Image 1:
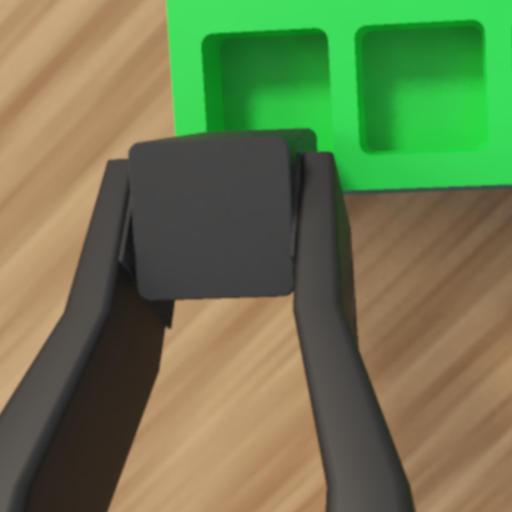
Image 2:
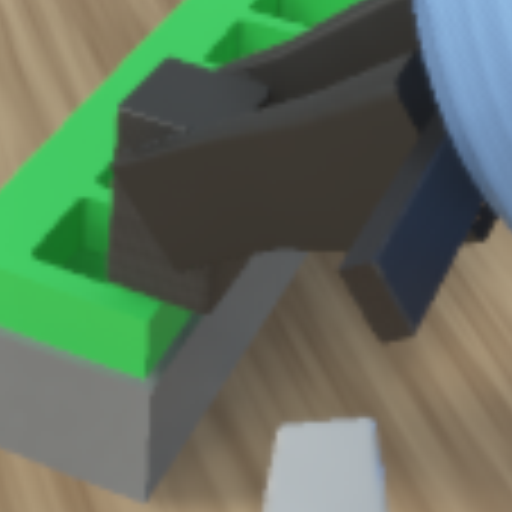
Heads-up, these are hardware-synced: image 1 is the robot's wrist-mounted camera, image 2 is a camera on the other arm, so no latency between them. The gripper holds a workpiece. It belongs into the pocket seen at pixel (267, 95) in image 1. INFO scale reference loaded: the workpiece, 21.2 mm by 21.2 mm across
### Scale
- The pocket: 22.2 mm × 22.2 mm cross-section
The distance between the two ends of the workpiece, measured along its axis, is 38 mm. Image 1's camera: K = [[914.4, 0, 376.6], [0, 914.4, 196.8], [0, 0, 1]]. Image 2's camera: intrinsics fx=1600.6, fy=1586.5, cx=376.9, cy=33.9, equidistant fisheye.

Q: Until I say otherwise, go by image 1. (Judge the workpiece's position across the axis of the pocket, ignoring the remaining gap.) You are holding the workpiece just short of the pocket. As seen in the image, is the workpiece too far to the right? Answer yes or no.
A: No
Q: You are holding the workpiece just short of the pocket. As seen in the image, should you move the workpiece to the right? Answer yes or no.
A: Yes
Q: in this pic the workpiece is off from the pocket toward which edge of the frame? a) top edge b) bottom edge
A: b
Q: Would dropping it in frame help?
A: No
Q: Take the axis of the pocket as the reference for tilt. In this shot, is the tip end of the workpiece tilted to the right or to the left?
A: It's tilted to the left.
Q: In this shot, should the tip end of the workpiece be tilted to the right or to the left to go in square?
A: It should be tilted to the right.
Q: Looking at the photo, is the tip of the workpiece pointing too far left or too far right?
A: It's pointing too far left.
